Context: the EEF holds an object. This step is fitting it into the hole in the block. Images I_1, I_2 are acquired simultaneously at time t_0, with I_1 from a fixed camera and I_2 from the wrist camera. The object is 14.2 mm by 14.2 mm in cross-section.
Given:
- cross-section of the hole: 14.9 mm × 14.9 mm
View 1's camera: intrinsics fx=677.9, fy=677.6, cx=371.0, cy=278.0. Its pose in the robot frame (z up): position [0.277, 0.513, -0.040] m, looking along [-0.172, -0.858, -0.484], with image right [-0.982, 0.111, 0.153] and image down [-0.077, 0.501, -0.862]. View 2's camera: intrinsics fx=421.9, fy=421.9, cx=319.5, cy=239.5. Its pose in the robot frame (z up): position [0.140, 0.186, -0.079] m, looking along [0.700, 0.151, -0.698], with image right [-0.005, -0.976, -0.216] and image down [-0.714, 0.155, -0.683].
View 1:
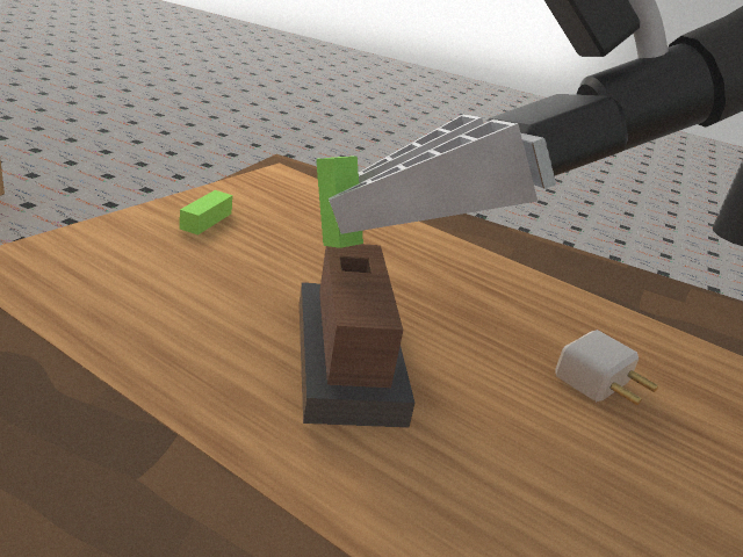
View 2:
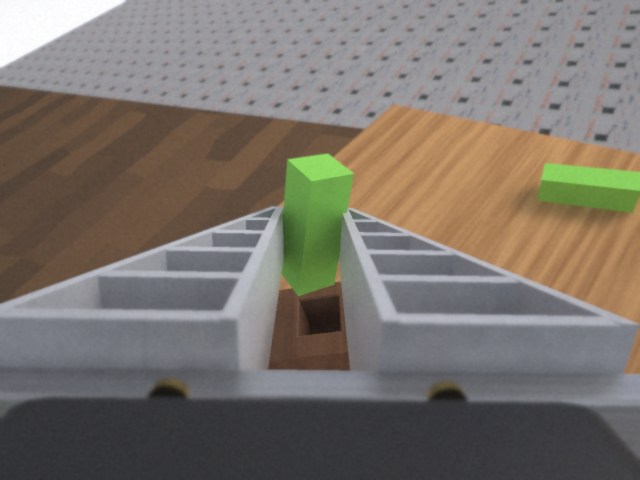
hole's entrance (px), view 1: (355, 264)
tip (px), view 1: (343, 244)
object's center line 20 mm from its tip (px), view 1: (340, 204)
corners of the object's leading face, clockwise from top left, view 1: (323, 245), (346, 241), (363, 243), (340, 248)
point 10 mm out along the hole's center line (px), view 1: (358, 247)
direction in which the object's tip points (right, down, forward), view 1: [0.07, 0.98, 0.20]
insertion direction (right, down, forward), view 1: [-0.15, 0.86, 0.48]
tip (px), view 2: (306, 277)
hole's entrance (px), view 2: (318, 314)
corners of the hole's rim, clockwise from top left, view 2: (299, 300), (338, 294), (340, 330), (297, 335)
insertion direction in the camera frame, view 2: [0.22, 0.68, 0.70]
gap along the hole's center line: 11.6 mm
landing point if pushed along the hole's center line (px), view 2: (313, 297)
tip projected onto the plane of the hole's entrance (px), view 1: (340, 264)
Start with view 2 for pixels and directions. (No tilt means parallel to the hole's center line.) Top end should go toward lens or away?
toward
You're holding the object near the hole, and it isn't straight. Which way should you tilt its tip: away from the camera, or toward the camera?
away
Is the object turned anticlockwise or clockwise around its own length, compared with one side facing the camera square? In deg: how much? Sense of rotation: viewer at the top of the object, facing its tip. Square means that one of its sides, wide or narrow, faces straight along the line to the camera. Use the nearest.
34 degrees anticlockwise
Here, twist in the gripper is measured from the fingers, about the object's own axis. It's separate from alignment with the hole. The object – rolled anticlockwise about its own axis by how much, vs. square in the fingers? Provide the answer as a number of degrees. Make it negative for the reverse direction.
31
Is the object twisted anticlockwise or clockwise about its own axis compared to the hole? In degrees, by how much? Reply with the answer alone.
32 degrees anticlockwise
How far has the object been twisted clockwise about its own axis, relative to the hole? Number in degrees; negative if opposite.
-32
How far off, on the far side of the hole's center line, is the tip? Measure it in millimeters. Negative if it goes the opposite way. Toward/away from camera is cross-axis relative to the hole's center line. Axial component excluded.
8.3
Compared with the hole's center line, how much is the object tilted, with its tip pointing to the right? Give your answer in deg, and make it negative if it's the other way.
-21
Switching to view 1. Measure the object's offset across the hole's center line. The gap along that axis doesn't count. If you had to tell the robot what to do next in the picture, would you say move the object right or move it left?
I'd say move it right.
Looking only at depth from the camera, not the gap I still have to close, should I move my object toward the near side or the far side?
Toward the far side.
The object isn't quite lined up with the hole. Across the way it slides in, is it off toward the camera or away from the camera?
toward
